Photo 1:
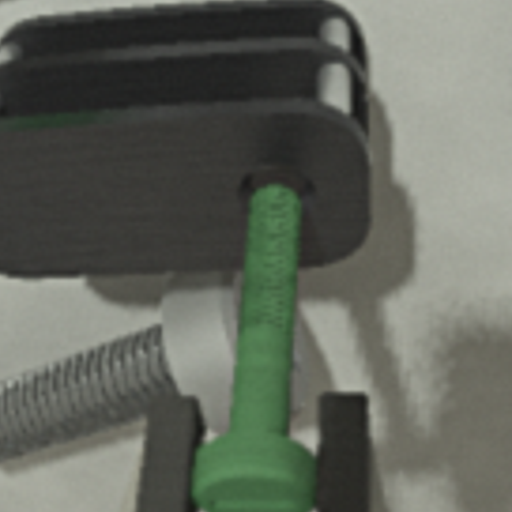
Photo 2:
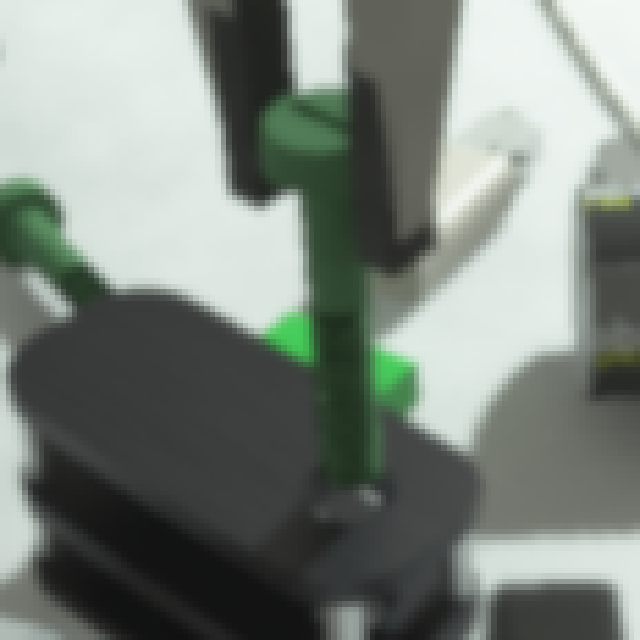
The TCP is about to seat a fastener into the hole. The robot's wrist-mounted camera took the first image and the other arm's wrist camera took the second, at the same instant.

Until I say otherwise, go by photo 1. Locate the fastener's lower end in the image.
[275, 204]

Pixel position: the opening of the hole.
[277, 195]

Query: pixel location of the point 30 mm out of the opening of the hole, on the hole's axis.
[267, 340]

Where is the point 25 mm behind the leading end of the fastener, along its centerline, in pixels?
[266, 328]

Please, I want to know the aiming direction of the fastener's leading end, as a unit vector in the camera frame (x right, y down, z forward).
[-0.03, -0.78, 0.63]

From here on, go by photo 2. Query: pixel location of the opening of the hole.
[348, 489]

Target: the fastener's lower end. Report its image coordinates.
[351, 470]

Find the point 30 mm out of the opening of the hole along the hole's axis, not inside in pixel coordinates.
[340, 298]

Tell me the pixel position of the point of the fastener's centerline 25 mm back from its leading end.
[339, 312]

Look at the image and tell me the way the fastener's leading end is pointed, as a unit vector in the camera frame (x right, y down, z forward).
[0.10, 0.76, 0.64]

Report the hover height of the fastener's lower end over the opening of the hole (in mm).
2.9

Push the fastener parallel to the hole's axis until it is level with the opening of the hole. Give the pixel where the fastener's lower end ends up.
[352, 487]

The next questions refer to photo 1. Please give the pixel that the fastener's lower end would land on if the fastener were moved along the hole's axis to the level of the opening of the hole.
[276, 192]
